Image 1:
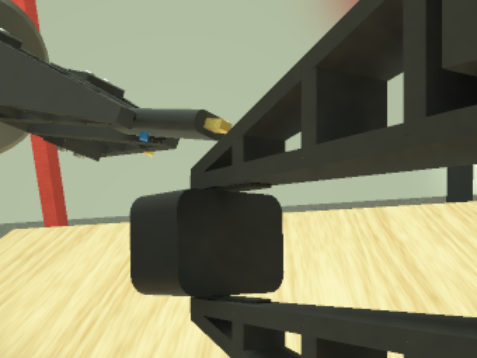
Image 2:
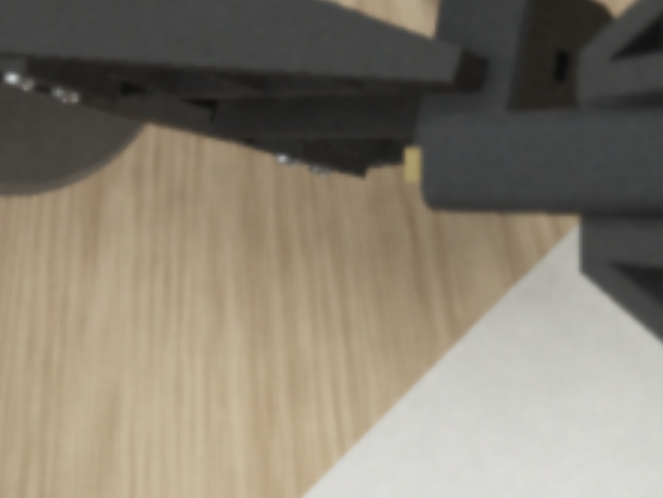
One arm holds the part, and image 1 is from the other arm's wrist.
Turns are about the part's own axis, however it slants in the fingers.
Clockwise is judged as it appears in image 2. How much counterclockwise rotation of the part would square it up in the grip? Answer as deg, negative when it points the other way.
0.0

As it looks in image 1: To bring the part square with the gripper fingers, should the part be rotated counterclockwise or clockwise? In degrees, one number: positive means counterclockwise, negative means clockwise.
0.0

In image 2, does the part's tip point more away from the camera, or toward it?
Away
